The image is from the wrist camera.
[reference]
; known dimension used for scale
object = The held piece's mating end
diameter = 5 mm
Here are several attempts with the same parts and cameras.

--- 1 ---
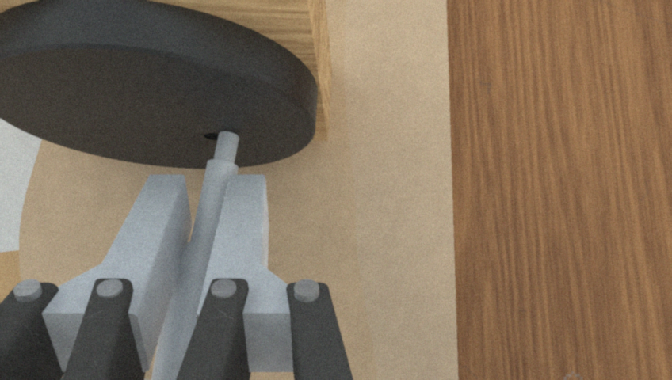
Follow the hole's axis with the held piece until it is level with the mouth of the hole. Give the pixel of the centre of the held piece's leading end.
[229, 133]

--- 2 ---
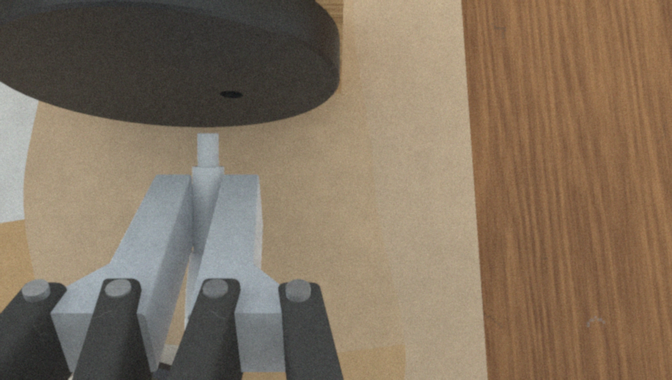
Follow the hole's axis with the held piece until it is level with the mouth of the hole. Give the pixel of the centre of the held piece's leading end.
[209, 94]

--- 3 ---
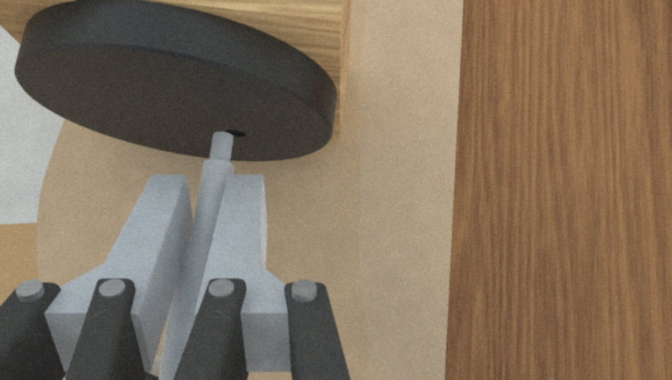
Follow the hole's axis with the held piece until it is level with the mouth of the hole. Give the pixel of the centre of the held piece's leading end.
[226, 119]
